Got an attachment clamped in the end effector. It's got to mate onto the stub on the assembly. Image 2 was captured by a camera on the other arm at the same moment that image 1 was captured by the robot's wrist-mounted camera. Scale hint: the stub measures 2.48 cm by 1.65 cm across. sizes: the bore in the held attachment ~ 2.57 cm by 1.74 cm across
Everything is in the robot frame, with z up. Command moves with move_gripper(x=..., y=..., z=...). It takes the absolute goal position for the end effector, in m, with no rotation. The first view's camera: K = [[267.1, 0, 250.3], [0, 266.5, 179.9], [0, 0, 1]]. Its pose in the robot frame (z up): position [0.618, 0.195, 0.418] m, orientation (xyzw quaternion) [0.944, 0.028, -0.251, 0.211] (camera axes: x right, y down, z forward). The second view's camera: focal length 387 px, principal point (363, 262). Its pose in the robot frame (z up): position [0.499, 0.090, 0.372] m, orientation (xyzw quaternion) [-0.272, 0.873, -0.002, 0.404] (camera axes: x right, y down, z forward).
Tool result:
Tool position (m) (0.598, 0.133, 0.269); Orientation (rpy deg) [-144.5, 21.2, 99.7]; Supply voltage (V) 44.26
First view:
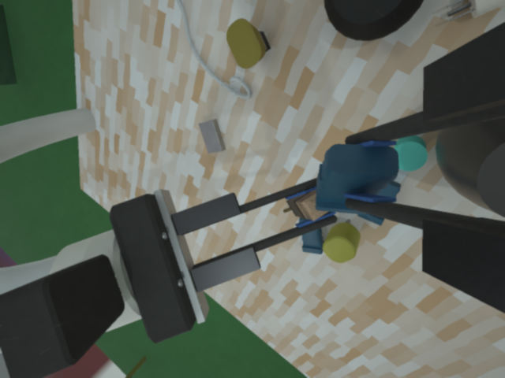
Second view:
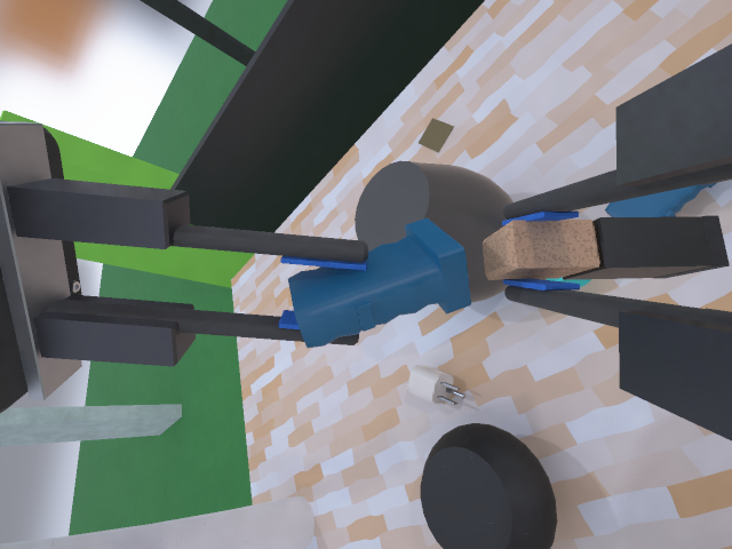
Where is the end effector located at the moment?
(0.598, 0.133, 0.269)
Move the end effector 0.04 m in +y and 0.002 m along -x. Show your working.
Now at (0.598, 0.133, 0.269)
Move by (-0.002, 0.040, 0.000)
x: 0.598 - 0.002 = 0.596
y: 0.133 + 0.040 = 0.173
z: 0.269 + 0.000 = 0.269
So: move_gripper(x=0.596, y=0.173, z=0.269)
